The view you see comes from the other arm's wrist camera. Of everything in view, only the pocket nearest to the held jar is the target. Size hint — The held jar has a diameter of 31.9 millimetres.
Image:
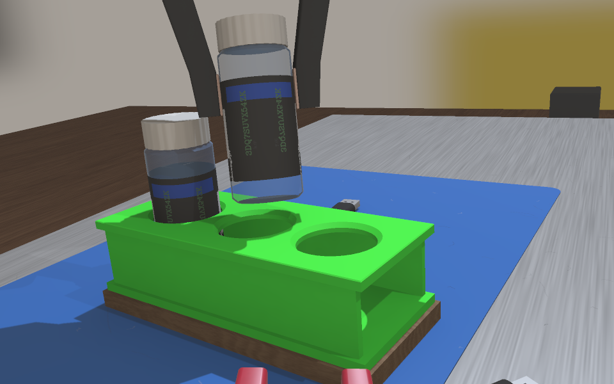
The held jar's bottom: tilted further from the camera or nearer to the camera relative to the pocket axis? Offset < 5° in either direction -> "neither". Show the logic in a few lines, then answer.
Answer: If it were straight, the held jar would be seen about 73° from end-on
It's seen about 84° from end-on
Its rear end leans 84 - 73 = 11° further from the camera, so its bottom points nearer to the camera
So: nearer

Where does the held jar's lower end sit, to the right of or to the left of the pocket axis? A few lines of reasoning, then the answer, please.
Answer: Bottom at [268, 199], pocket at [254, 222]
Gap along the axis ≈ 9.5 mm
Pushed straight in, it lands at [270, 219]
Its miss has a component of 15.7 px to the right
Scale that way ≈ 2.24 px/mm
Offset = 15.7 / 2.24 = 7.0 mm
So: right

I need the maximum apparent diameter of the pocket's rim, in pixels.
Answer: 75 px

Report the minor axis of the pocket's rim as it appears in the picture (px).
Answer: 25 px

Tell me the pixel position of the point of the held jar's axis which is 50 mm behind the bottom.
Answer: [257, 85]

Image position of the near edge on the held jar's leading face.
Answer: [269, 202]

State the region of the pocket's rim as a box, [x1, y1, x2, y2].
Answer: [217, 210, 292, 236]

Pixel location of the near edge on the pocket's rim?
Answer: [255, 235]

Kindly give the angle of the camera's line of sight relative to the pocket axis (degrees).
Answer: 71°

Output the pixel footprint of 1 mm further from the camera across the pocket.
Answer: 0.7

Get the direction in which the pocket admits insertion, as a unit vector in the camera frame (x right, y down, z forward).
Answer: [0.07, 0.96, 0.29]

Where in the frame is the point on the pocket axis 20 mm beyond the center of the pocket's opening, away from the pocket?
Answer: [250, 179]

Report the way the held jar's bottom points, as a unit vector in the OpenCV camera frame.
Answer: [0.09, 0.99, 0.10]

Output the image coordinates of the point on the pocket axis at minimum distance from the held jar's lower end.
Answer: [252, 202]

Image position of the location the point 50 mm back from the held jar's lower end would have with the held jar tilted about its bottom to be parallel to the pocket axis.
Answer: [257, 86]

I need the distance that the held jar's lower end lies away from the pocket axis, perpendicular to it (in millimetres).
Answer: 7.4 mm
